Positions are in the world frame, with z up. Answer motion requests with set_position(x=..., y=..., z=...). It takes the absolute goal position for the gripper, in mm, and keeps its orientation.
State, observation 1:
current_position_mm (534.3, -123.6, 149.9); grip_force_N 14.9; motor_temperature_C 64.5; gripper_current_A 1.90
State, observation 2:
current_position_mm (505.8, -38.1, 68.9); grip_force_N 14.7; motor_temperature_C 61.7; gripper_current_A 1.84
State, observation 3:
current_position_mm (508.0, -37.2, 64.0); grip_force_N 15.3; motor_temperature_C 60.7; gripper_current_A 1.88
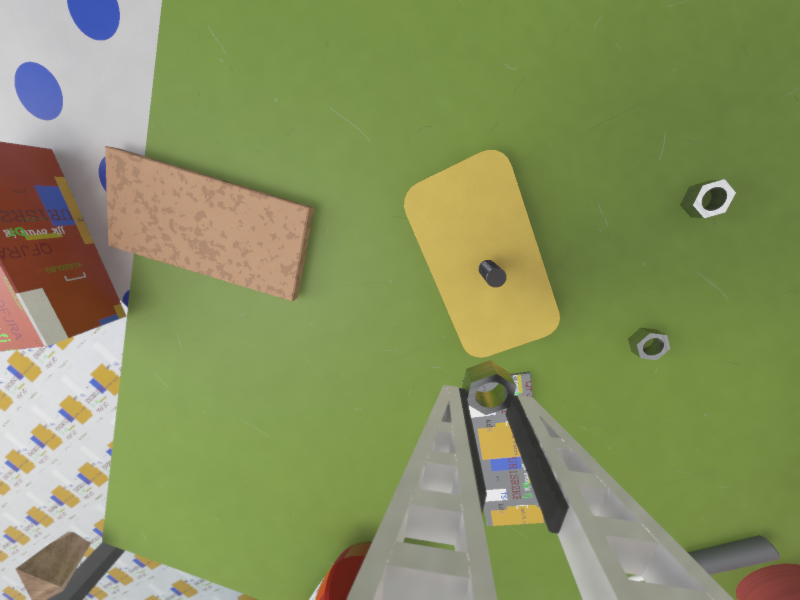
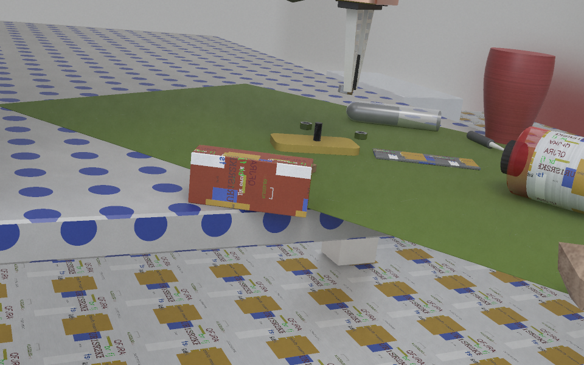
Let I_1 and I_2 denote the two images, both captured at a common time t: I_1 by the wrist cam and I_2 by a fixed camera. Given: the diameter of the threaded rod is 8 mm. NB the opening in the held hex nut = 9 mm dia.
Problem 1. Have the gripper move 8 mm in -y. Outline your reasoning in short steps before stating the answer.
Now at (508.0, -37.2, 64.0)
Move by (0.0, -8.0, 0.0)
x: 508.0 + 0.0 = 508.0
y: -37.2 - 8.0 = -45.2
z: 64.0 + 0.0 = 64.0
So: set_position(x=508.0, y=-45.2, z=64.0)

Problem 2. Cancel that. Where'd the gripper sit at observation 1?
(534.3, -123.6, 149.9)
